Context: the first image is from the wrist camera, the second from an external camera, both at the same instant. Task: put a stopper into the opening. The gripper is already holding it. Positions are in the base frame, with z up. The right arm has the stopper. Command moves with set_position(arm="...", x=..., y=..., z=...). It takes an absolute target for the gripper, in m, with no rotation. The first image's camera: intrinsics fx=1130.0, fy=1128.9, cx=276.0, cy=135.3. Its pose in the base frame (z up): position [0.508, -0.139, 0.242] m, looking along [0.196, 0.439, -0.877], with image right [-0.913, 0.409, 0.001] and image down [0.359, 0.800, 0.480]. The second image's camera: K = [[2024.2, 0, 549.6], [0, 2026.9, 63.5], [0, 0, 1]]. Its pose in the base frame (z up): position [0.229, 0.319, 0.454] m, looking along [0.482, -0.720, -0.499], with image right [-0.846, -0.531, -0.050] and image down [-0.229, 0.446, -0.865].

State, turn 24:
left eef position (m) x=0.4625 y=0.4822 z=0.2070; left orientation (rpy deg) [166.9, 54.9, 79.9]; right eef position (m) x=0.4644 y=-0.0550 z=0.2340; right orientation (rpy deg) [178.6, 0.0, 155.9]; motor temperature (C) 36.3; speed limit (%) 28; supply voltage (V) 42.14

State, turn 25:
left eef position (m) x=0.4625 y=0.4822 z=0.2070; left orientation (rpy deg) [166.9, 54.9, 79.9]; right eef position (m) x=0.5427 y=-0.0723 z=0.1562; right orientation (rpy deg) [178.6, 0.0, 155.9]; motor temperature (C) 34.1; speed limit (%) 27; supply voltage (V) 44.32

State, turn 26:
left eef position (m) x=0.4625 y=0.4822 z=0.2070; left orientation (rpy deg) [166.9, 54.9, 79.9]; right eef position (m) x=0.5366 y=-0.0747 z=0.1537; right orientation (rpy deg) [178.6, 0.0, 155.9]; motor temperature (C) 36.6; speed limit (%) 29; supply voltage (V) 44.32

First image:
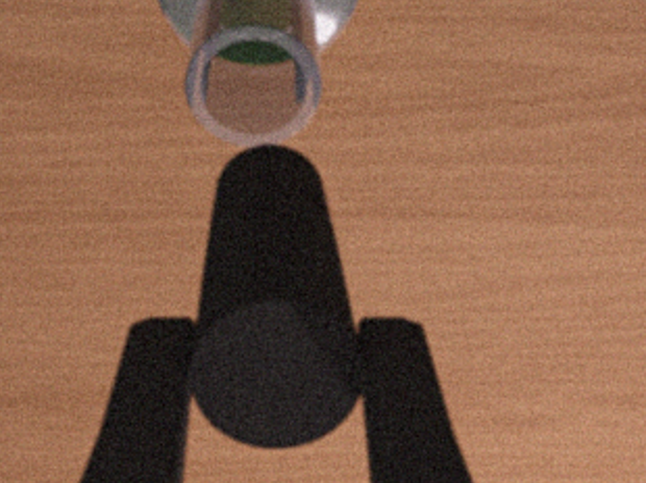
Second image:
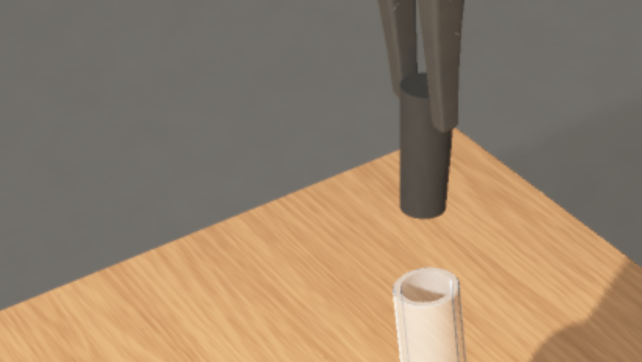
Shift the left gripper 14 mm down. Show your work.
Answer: Now at x=0.4625 y=0.4822 z=0.2070
Move by x=0.0000 y=0.0000 z=-0.0140
x: 0.4625 + 0.0000 = 0.4625
y: 0.4822 + 0.0000 = 0.4822
z: 0.2070 - 0.0140 = 0.1930
Answer: set_position(arm="left", x=0.4625, y=0.4822, z=0.1930)
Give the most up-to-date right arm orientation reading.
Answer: [178.6, 0.0, 155.9]
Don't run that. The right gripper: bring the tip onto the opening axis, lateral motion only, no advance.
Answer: set_position(arm="right", x=0.5390, y=-0.0756, z=0.1537)
